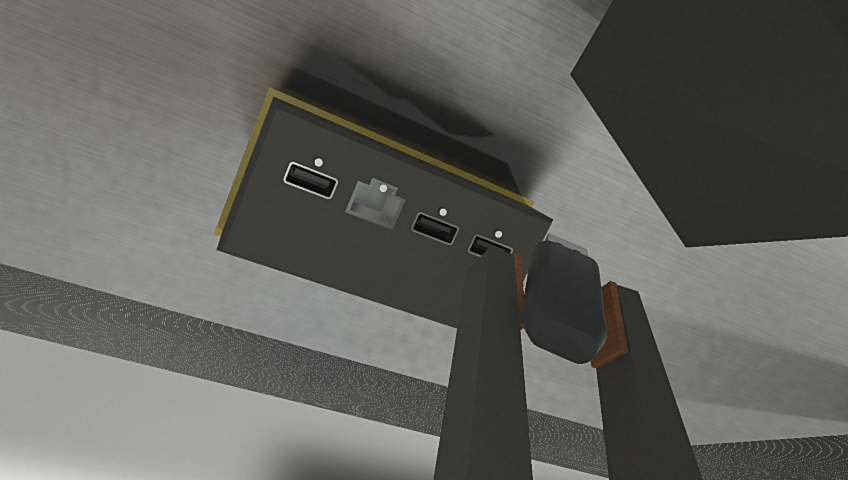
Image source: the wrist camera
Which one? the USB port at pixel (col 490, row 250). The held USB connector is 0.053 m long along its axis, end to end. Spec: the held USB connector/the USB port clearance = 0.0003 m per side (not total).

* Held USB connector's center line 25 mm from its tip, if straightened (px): (612, 277)
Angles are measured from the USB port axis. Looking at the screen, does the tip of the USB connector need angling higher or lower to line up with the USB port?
Lower
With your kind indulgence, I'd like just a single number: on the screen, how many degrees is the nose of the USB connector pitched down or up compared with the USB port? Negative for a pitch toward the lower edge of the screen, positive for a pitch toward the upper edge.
+3.7°
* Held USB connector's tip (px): (564, 247)
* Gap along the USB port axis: 10.4 mm
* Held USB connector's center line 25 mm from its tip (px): (564, 283)
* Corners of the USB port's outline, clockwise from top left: (476, 235), (511, 249), (504, 264), (469, 250)
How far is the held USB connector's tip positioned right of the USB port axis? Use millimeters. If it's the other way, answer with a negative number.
18.4
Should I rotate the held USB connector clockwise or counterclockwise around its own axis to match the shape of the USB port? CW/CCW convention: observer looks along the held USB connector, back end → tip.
Clockwise
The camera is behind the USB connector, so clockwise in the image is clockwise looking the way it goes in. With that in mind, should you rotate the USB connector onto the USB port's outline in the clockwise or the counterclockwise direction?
Rotate it in the clockwise direction.
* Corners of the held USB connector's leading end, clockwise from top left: (548, 232), (587, 249), (580, 262), (541, 245)
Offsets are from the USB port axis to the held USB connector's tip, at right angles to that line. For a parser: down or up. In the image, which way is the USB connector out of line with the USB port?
up
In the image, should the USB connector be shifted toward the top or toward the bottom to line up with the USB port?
Toward the bottom
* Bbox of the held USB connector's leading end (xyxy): [541, 232, 587, 262]
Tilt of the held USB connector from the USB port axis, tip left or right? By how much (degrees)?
27.1 deg right
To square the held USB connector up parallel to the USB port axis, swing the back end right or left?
Right
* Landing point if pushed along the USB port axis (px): (548, 237)
